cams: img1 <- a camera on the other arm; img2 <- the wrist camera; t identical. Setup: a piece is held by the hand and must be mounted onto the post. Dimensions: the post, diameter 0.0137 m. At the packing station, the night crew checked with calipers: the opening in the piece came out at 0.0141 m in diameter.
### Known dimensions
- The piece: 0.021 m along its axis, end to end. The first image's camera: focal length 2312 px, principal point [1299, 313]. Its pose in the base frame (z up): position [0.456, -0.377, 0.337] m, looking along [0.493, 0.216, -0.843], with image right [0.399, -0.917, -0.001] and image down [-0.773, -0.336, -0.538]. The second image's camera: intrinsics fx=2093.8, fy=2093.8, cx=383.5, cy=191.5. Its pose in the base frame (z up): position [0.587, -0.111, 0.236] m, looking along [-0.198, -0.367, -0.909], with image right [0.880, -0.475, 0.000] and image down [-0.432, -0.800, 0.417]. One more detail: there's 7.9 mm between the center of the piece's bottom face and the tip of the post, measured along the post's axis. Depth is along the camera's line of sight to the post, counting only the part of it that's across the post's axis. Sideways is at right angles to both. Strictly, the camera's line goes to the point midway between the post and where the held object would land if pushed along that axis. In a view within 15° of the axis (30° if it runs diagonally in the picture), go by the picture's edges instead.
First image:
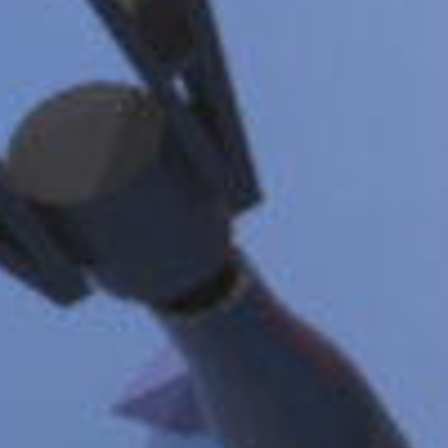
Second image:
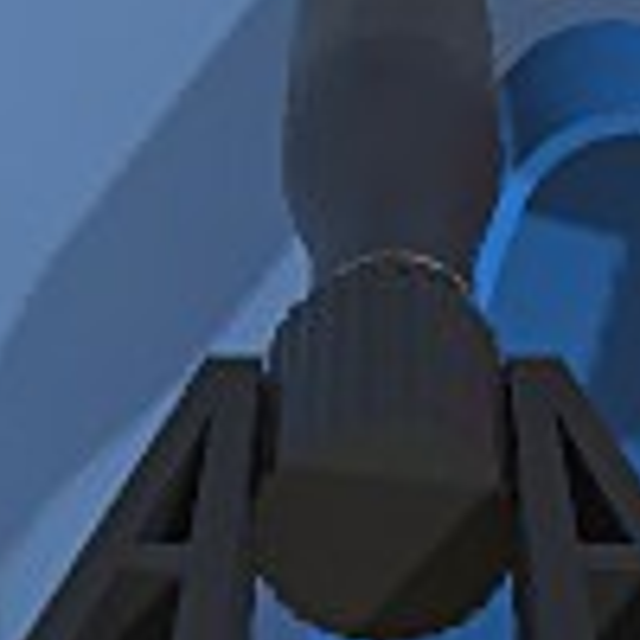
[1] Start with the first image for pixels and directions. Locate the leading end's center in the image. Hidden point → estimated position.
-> [161, 243]
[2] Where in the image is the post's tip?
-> [194, 277]
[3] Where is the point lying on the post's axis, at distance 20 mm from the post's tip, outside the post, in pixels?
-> [127, 186]
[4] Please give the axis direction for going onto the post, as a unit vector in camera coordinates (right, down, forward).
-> [0.00, 0.54, 0.84]
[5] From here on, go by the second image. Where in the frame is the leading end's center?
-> [384, 374]
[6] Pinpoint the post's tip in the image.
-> [394, 330]
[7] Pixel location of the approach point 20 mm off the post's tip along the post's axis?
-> [395, 465]
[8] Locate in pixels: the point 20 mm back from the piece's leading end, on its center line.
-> [384, 521]
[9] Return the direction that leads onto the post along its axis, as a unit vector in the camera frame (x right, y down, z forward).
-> [0.00, -0.42, 0.91]
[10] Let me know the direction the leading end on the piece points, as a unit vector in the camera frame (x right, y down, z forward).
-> [0.00, -0.42, 0.91]
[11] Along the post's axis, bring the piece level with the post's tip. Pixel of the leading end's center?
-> [384, 324]
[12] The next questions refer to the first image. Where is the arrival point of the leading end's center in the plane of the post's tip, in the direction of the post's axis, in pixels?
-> [186, 277]
